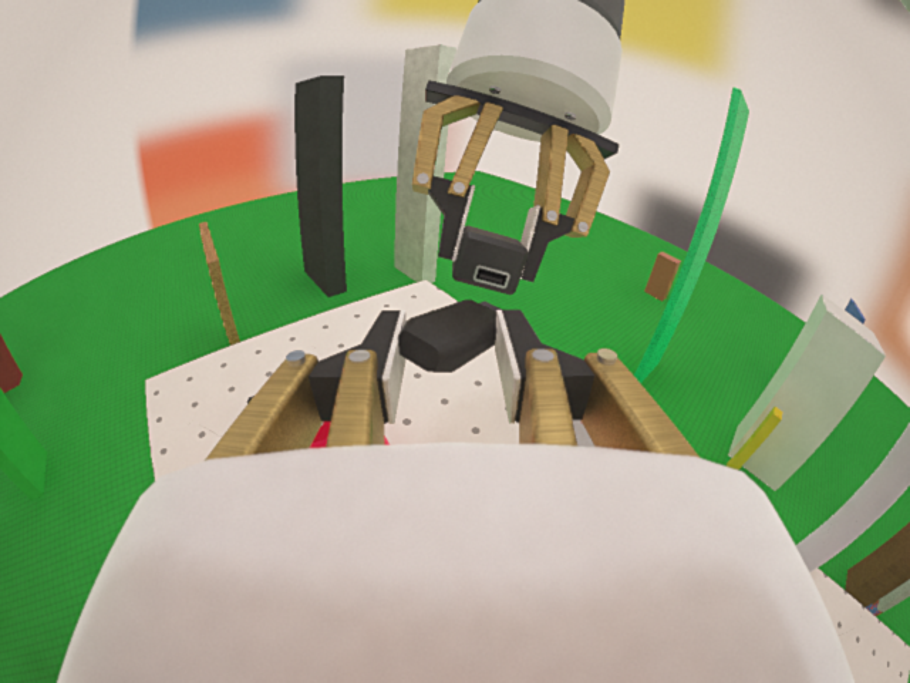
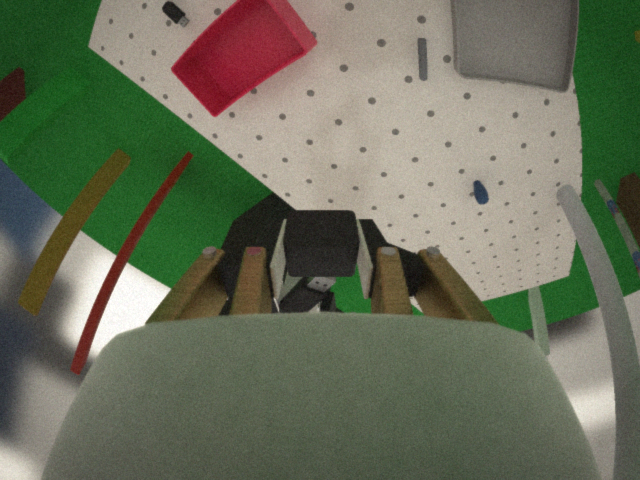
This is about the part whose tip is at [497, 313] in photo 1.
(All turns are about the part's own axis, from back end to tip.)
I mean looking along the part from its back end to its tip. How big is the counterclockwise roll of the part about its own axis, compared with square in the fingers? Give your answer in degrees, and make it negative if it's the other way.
-19

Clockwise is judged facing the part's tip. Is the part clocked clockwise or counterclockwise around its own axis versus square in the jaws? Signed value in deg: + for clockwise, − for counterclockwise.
-19

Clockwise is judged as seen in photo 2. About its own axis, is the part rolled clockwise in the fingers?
no
